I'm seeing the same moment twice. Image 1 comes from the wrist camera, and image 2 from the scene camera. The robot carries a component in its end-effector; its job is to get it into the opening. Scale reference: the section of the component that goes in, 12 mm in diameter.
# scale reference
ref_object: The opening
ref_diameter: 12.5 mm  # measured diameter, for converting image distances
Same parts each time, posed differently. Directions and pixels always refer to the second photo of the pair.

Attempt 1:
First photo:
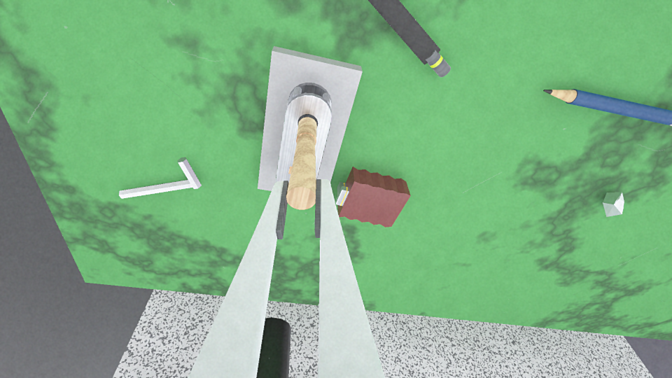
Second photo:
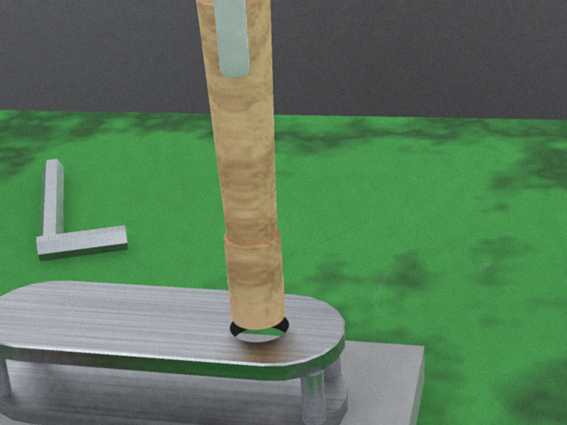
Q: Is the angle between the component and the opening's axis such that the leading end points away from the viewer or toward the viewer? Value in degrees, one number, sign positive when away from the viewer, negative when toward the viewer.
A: 0.0
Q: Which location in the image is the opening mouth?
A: [259, 326]
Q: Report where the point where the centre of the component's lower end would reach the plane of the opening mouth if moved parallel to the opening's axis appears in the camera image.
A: [259, 326]

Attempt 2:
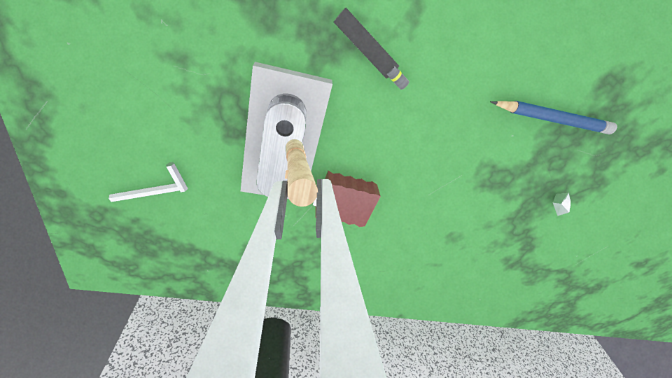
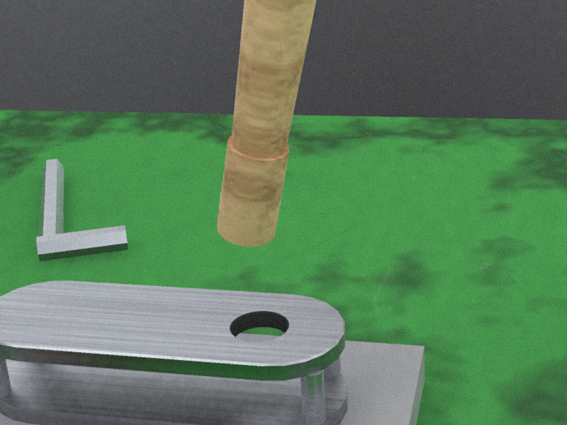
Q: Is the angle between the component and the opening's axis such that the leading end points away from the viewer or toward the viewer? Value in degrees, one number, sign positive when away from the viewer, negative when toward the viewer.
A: 7.0
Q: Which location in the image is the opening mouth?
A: [259, 326]
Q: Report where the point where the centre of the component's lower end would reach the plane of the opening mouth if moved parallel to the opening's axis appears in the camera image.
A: [255, 346]

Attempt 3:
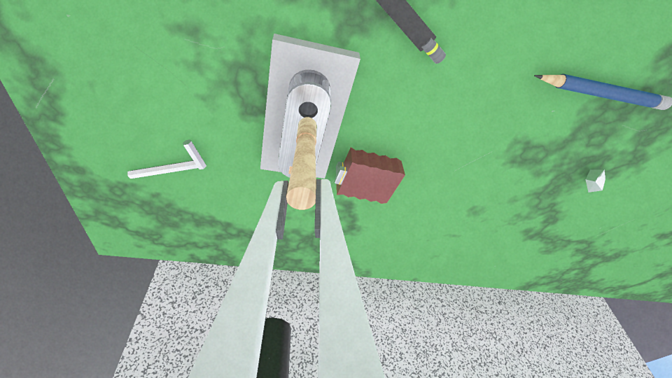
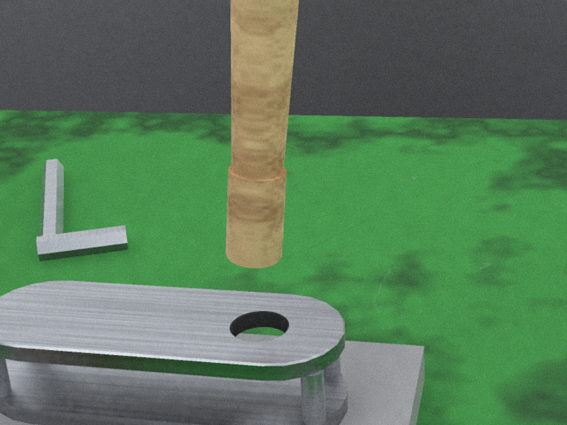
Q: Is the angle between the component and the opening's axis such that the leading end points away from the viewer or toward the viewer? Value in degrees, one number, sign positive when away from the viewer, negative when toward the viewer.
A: -0.3
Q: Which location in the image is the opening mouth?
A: [259, 326]
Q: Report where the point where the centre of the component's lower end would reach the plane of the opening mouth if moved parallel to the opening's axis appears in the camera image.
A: [259, 326]

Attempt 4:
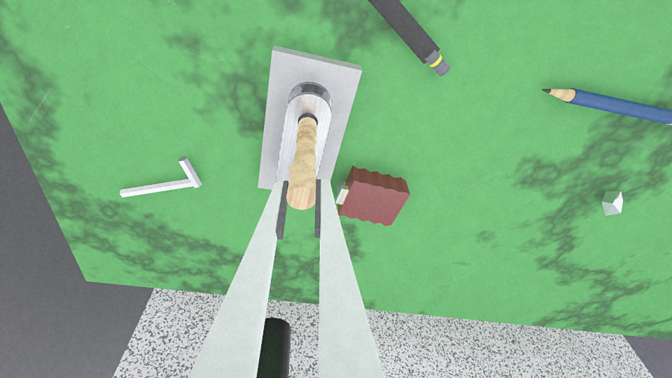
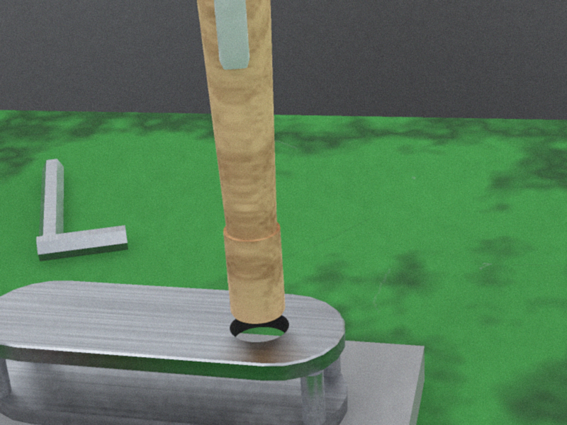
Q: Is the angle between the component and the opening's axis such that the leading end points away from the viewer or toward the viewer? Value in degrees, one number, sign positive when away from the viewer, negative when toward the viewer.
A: 0.0
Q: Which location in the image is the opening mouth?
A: [259, 326]
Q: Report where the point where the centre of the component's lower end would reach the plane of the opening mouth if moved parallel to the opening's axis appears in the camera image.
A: [259, 326]

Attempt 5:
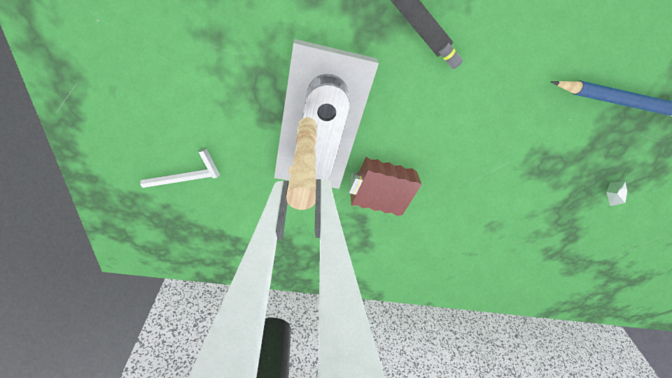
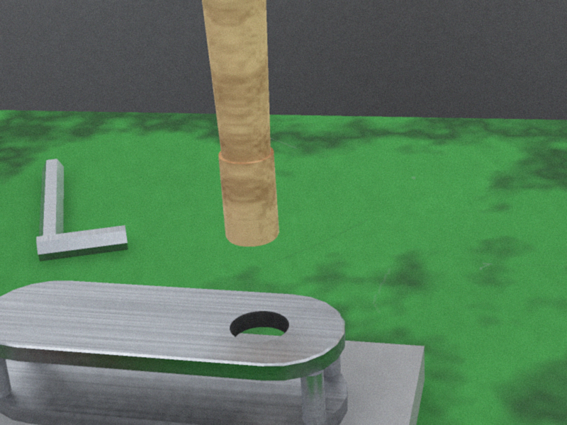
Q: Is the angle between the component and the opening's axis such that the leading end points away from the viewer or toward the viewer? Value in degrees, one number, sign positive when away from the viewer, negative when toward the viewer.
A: 0.0
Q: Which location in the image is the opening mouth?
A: [259, 326]
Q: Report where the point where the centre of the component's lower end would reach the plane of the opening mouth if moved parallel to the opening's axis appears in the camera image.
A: [257, 298]
